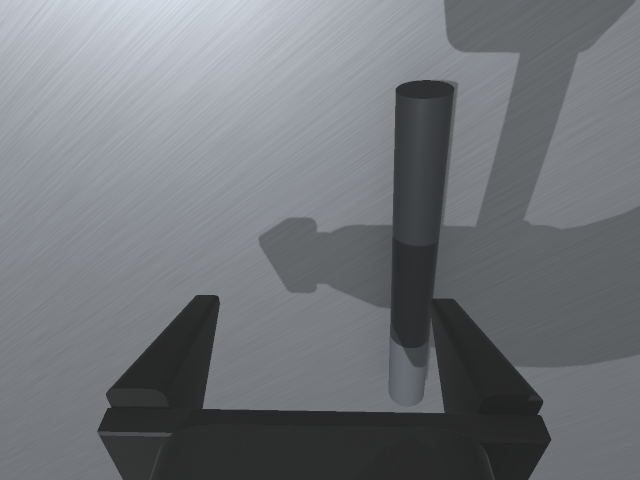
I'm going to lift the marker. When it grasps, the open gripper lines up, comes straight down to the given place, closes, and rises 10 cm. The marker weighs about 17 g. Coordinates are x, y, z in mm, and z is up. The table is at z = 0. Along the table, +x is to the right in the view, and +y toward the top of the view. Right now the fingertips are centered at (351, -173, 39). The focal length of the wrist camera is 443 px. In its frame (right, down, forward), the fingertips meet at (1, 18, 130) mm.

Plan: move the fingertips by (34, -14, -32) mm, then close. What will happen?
It's held firmly, and lifts cleanly.
